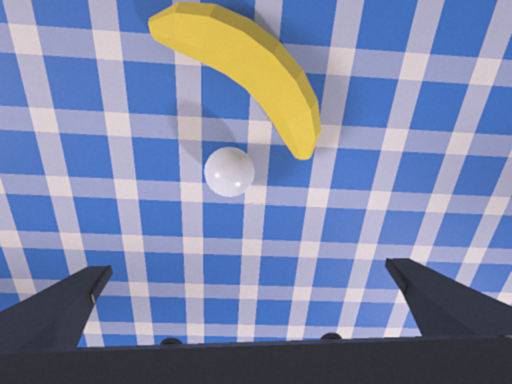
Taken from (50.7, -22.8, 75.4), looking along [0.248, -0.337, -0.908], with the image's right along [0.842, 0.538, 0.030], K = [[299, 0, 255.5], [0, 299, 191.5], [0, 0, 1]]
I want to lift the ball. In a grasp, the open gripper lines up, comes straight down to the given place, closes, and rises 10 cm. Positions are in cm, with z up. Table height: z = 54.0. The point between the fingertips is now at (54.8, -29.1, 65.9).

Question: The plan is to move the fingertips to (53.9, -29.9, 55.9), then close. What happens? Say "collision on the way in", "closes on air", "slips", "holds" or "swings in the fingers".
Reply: holds
